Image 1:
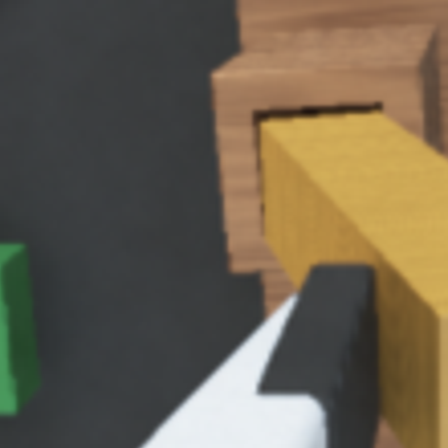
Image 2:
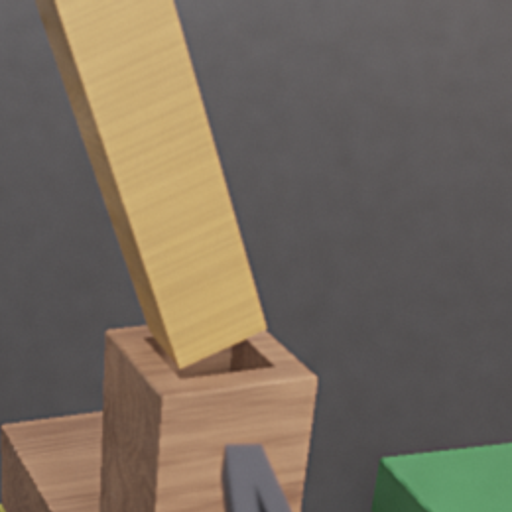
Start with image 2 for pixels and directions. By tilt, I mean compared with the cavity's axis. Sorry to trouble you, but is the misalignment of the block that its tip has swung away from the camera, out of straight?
Yes
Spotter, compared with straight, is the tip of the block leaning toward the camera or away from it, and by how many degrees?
Away from the camera, 7°
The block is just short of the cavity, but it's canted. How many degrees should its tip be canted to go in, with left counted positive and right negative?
+19°
